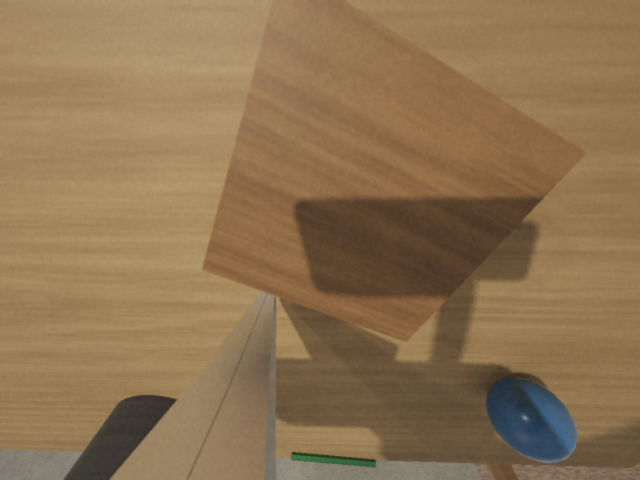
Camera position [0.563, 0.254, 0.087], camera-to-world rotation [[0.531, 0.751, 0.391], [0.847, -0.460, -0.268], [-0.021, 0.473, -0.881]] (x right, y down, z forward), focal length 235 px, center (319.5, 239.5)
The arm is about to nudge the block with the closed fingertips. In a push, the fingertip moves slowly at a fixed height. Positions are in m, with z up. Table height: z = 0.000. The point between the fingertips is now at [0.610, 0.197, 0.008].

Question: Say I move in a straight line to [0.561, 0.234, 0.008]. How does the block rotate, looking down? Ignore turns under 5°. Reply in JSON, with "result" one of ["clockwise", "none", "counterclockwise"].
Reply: {"result": "clockwise"}

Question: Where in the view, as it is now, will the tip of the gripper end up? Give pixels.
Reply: [268, 148]

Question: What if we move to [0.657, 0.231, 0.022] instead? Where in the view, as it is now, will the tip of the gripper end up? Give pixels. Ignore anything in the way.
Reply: [396, 359]

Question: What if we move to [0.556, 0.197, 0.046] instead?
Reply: [74, 249]

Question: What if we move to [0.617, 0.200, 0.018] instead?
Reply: [282, 321]

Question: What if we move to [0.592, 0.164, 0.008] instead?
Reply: [187, 299]
